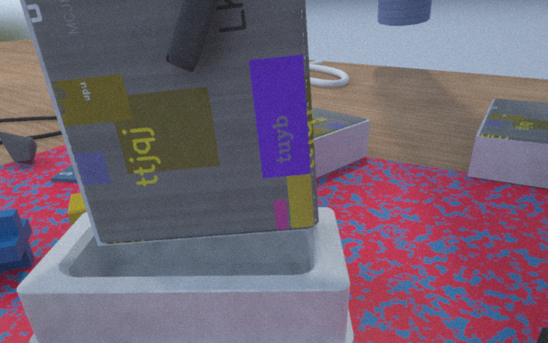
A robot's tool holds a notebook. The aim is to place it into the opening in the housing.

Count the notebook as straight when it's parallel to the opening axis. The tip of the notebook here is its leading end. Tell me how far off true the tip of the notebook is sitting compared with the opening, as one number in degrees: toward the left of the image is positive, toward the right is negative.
-3°
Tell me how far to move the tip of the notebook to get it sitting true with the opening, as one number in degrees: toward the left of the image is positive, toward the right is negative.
3°
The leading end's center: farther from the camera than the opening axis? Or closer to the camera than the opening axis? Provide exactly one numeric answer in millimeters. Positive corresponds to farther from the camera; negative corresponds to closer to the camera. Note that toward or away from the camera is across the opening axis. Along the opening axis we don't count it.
4.3
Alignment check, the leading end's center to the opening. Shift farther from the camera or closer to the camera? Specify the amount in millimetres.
Closer, 4.3 mm
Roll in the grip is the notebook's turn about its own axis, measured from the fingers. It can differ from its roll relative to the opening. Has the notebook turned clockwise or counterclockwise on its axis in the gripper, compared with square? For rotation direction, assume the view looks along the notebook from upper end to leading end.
Clockwise
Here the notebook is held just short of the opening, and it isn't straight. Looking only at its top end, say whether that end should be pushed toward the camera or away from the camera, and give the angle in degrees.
Toward the camera, 5°
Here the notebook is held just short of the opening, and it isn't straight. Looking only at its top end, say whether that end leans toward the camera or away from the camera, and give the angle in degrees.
Away from the camera, 5°
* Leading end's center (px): x=212, y=221
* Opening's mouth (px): x=195, y=243
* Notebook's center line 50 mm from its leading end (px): x=179, y=39
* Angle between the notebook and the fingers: 29 degrees
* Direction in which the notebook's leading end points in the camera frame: [0.10, 0.90, 0.43]
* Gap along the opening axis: 4.1 mm
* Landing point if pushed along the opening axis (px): x=214, y=233
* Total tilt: 6 degrees
